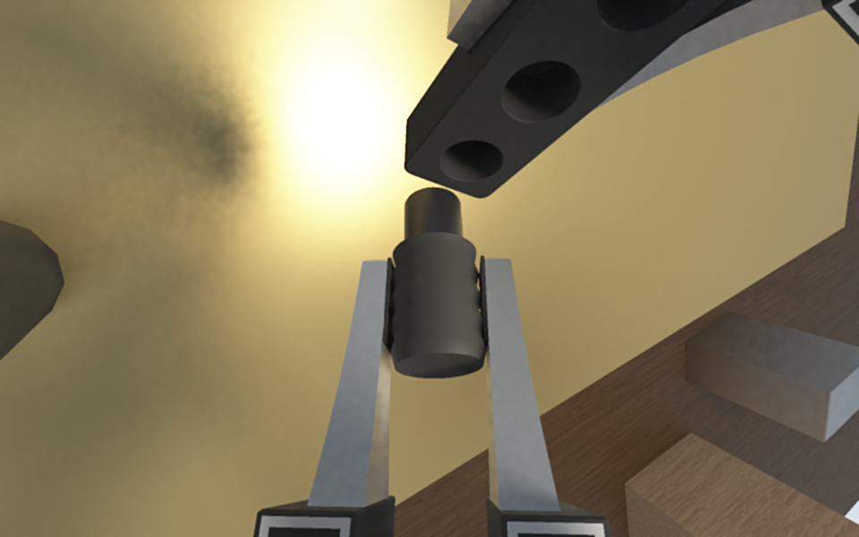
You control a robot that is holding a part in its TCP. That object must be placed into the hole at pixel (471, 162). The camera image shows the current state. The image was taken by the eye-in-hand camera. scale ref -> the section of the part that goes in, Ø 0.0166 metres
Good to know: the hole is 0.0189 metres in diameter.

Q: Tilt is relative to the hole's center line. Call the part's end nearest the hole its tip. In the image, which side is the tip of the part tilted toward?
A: Left
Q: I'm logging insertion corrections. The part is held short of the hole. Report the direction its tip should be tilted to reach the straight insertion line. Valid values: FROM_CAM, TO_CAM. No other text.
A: TO_CAM
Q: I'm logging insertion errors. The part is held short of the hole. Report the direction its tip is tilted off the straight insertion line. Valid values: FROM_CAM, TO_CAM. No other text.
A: FROM_CAM
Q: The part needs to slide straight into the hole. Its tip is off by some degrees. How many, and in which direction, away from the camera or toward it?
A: 4 degrees, away from the camera.
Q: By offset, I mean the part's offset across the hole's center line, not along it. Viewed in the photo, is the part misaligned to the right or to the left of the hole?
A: Left
